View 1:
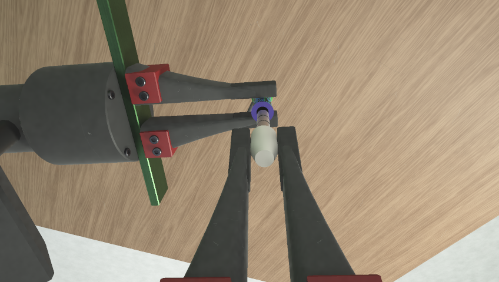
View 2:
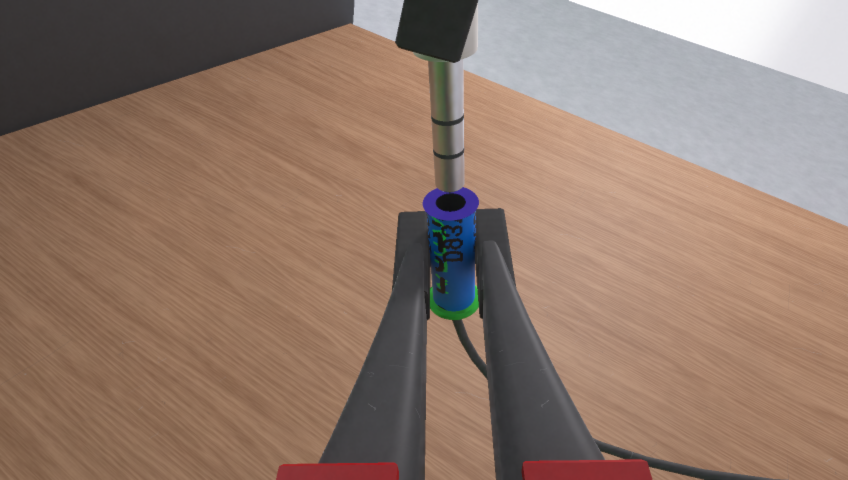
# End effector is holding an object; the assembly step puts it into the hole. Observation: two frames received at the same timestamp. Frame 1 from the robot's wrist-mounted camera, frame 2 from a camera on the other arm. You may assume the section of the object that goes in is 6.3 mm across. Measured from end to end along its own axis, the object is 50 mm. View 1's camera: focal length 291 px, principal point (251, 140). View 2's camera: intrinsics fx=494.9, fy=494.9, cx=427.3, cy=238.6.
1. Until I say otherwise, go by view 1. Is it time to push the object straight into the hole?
Yes. It's lined up and straight, so push it straight in.
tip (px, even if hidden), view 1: (262, 114)
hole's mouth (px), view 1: (262, 112)
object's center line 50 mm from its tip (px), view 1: (264, 158)
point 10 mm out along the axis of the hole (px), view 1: (262, 118)
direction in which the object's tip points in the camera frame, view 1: [0.02, -0.42, 0.91]
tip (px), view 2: (449, 186)
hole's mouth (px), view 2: (450, 202)
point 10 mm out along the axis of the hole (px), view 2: (449, 164)
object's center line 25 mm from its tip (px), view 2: (446, 76)
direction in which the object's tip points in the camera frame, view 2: [0.06, 0.74, 0.67]
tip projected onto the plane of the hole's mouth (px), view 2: (450, 201)
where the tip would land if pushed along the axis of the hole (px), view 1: (262, 112)
